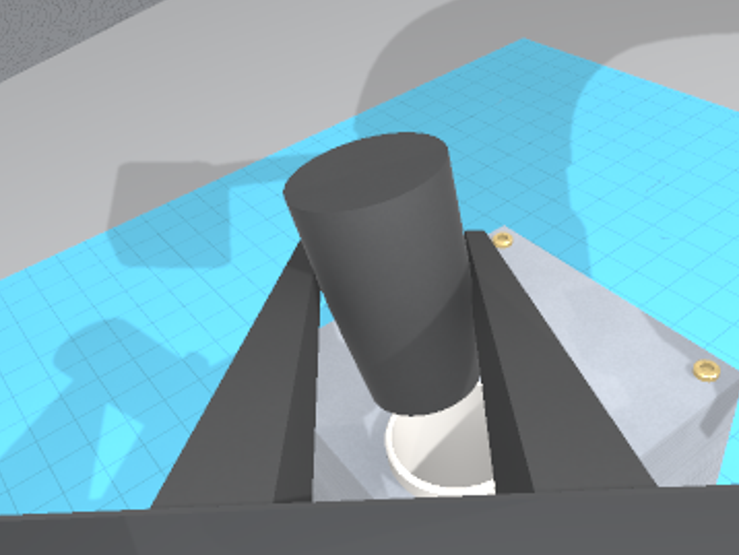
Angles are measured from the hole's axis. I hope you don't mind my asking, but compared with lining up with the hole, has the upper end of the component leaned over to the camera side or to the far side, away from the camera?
Far side
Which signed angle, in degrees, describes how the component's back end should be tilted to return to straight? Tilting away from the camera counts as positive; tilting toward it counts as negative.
-8°
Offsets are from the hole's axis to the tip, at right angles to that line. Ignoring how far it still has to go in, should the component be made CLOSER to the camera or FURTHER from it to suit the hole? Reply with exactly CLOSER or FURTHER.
CLOSER
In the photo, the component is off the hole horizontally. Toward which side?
The left side
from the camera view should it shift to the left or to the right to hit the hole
to the right
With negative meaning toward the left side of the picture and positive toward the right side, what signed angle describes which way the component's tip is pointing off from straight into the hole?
+7°
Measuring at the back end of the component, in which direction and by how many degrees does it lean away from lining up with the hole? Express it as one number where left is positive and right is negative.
+7°
